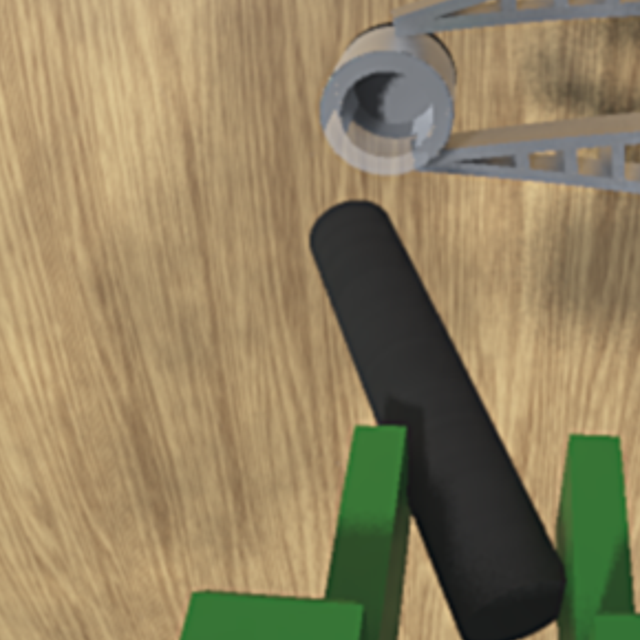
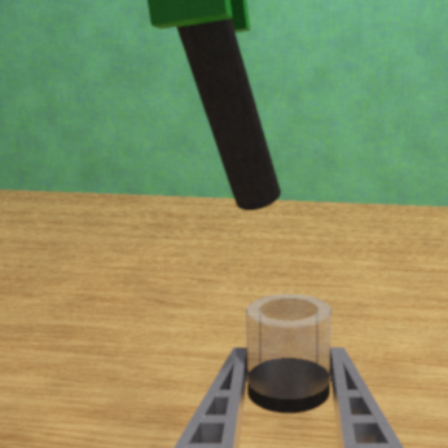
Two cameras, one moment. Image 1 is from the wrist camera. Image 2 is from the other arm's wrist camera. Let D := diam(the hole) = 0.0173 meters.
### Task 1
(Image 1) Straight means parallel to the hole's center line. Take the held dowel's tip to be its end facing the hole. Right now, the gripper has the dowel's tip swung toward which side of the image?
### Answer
Left

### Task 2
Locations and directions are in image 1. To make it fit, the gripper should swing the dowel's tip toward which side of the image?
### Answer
Right

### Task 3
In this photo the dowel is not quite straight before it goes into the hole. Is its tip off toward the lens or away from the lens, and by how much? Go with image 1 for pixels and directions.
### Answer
Toward the lens, 5°

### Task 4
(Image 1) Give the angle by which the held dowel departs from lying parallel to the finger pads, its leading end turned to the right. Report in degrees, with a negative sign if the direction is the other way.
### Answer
-23

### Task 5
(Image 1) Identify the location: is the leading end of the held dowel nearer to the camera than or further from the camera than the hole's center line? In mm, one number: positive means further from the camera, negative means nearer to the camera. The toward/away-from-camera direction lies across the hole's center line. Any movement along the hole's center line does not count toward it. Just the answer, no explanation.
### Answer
10

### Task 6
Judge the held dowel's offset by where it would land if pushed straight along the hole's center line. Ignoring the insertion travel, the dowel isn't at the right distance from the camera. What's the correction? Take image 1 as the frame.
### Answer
Bring it closer to the camera.

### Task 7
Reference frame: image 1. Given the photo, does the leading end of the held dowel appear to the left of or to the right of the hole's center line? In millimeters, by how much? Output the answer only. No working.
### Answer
0 mm
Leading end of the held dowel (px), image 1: [350, 235]
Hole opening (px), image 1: [386, 115]
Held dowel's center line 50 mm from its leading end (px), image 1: [459, 480]
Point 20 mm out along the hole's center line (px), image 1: [375, 152]
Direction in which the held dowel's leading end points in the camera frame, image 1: [-0.32, -0.74, 0.58]
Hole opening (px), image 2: [288, 308]
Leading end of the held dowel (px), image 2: [258, 197]
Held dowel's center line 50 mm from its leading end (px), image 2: [206, 30]
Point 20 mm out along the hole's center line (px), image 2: [288, 243]
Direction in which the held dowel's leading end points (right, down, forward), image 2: [0.23, 0.84, 0.49]
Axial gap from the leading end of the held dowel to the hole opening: 33 mm
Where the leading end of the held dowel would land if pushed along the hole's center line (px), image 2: [259, 303]
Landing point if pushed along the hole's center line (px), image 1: [371, 160]

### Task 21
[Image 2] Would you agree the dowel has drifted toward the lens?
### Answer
No
